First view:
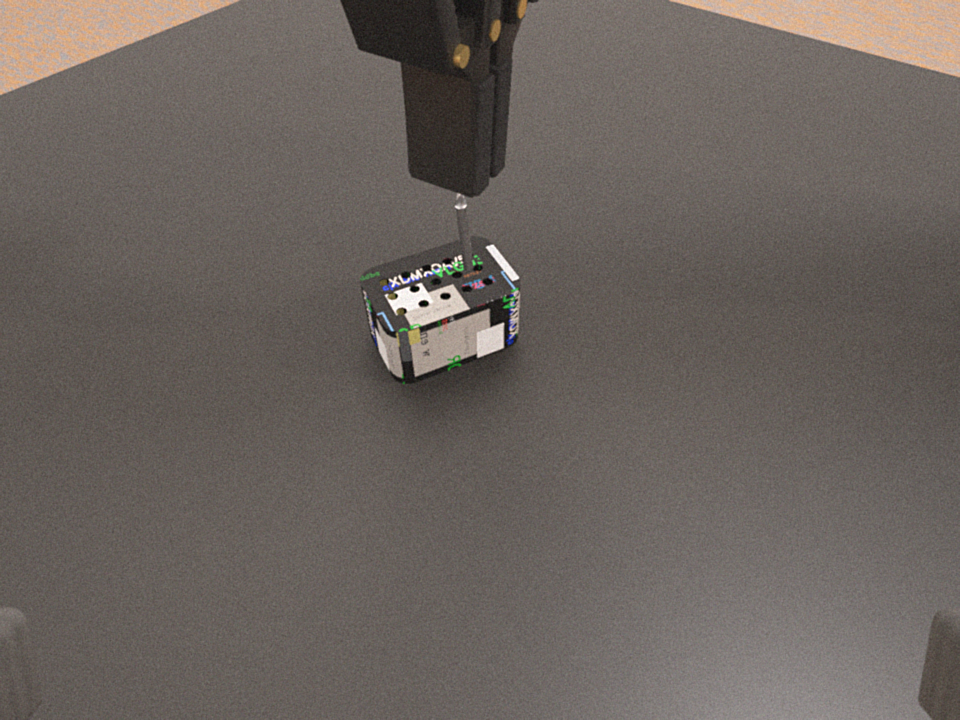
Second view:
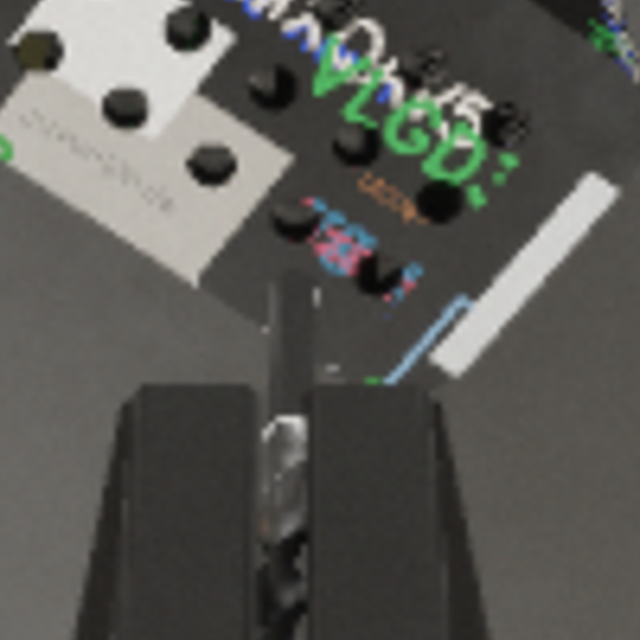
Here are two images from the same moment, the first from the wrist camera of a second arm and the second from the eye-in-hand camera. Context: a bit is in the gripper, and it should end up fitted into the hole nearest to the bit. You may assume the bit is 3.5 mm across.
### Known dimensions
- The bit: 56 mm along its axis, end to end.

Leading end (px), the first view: (468, 268)
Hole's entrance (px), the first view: (466, 288)
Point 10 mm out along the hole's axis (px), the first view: (465, 266)
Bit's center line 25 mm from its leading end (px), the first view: (460, 205)
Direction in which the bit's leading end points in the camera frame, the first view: [0.08, 0.67, 0.74]
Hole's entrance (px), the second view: (295, 220)
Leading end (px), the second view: (295, 288)
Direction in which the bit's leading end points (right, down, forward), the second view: [0.02, -0.34, 0.94]
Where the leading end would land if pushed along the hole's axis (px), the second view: (295, 231)
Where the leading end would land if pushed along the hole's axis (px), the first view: (469, 289)

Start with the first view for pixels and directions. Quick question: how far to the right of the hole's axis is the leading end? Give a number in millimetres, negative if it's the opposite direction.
0.8

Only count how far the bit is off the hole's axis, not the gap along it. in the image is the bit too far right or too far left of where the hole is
too far right

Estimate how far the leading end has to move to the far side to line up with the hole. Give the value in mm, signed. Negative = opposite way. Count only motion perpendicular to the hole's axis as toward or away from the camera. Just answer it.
0.4

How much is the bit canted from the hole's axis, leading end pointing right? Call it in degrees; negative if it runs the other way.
3.9

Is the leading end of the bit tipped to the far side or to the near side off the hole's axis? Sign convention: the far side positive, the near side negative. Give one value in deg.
-1.5

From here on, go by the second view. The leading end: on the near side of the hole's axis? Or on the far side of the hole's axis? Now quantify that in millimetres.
Far side, 0.9 mm

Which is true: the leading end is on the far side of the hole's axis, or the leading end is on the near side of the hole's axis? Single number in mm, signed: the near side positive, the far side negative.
-0.9
